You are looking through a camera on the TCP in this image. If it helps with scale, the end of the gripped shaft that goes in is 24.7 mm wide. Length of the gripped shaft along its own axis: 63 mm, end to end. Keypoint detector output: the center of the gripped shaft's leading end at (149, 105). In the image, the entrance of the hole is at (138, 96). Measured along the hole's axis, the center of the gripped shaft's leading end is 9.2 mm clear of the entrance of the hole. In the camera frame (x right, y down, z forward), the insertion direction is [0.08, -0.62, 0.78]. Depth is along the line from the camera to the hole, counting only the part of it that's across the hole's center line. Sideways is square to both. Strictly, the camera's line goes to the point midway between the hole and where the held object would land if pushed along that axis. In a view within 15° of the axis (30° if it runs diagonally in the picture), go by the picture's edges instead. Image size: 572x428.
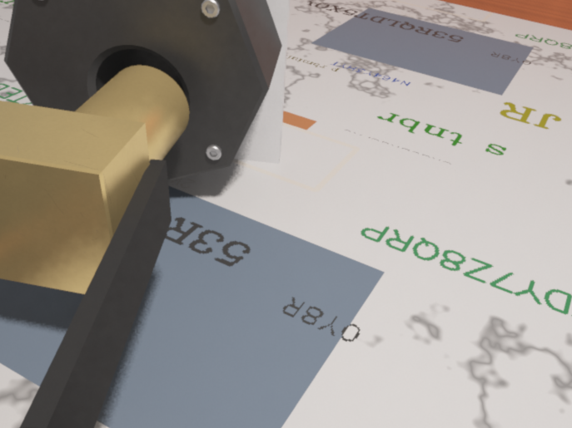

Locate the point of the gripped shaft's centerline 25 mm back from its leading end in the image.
(113, 145)

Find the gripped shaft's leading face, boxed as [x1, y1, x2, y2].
[110, 65, 189, 142]

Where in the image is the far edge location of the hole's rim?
(118, 126)

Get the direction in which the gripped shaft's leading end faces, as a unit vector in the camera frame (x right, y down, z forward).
[0.18, -0.60, 0.78]

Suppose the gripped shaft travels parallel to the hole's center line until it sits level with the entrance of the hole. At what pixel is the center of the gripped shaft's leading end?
(158, 92)

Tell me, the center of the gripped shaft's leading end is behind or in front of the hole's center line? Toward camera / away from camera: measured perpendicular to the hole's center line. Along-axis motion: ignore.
in front

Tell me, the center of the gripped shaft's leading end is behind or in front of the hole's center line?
in front

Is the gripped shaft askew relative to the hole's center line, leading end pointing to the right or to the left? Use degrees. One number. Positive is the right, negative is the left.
5

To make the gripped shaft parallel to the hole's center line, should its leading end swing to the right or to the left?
left

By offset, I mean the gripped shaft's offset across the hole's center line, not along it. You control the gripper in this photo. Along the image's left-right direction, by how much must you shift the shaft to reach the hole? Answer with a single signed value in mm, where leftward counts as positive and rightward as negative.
+4.1 mm

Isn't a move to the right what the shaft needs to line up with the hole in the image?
No
